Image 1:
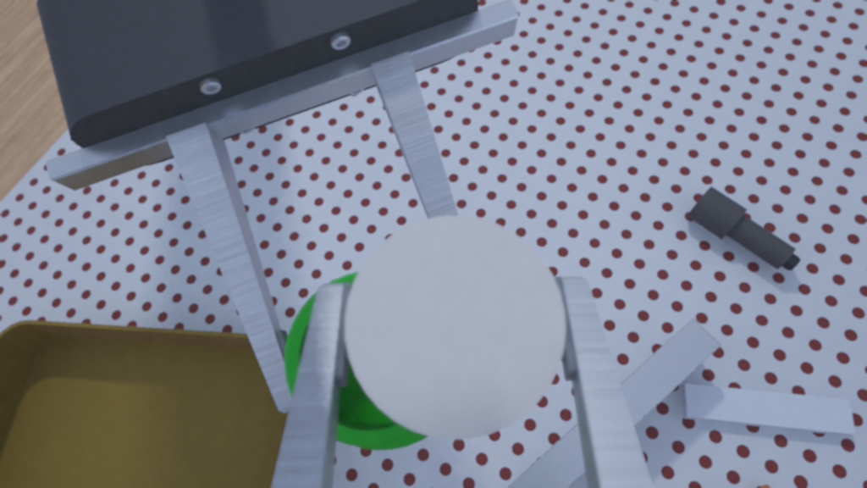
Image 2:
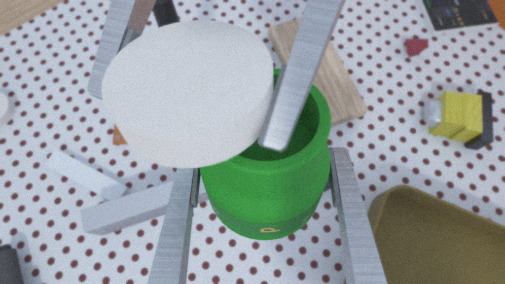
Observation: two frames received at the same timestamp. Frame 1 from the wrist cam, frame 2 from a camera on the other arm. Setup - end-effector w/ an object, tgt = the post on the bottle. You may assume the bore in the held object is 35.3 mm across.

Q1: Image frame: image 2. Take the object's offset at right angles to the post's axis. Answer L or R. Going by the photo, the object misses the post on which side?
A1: L
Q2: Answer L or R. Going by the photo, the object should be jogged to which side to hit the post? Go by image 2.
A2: R
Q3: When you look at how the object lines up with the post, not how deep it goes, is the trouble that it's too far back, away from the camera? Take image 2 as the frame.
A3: Yes
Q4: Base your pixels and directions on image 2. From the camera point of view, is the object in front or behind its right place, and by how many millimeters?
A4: Behind, 2.7 mm
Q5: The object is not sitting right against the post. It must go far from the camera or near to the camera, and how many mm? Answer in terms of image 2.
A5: Near to the camera, by 2.7 mm.
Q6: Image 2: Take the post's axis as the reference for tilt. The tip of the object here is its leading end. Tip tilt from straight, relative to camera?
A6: 4.1° toward the camera.
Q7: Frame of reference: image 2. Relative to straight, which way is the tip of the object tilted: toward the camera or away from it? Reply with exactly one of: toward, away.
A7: toward
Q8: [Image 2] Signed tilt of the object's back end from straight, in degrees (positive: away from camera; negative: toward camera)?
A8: +4.1°
